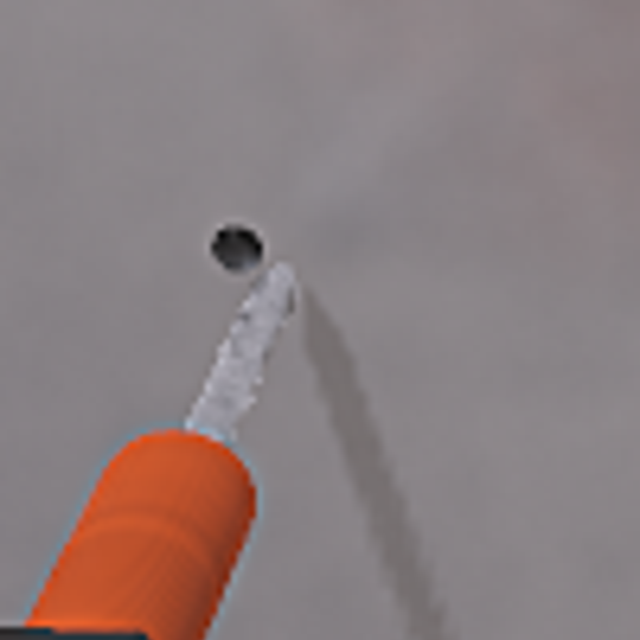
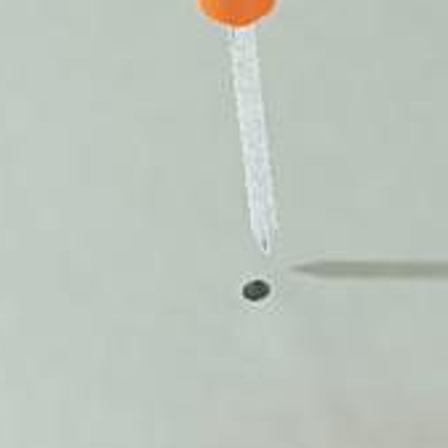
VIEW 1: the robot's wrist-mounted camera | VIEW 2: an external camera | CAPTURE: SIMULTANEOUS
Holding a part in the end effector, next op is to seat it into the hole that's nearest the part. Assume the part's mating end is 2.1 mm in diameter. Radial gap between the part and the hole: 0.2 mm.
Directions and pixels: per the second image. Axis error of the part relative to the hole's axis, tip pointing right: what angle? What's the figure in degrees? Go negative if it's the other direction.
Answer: -4
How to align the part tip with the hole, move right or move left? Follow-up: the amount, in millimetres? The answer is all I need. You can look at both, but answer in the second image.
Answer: 1.7 mm left
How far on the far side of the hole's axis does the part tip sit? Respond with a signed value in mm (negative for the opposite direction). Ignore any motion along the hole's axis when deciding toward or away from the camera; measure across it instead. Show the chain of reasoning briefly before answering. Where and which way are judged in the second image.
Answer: The second image: tip at [267, 252], hole at [256, 290]
The first image: tip at [286, 266], hole at [237, 249]
Let g be the gap along the axis, d the offset away from the second image's camera, and s the offset to the right in the second image
s ≈ 1.7 mm
In the second image it looks 3.2 mm out along the axis: 0.67 g + 0.75 d = 3.2
In the first image it looks -0.8 mm out along the axis: 0.43 g - 0.86 d + 0.28 s = -0.8
Solving: g = 2.0 mm, d = 2.5 mm
Final answer: 2.5
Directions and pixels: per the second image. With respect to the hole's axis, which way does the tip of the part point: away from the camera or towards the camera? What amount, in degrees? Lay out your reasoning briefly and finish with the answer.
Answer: If it were straight, the part would be seen about 42° from end-on
It's seen about 48° from end-on
Its back end leans 48 - 42 = 6° away from the camera, so its tip points towards the camera
Final answer: 6 deg towards
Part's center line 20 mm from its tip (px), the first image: [216, 416]
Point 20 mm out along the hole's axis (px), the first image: [112, 391]
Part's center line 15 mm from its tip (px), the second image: [252, 129]
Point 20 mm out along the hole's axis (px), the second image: [223, 142]
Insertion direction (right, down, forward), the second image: [0.03, 0.60, 0.80]
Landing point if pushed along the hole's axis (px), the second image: [270, 266]
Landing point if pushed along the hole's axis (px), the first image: [297, 253]
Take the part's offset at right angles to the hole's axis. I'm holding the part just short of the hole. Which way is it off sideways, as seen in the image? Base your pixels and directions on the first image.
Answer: Right.
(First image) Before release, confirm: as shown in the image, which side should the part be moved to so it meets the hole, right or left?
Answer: Left
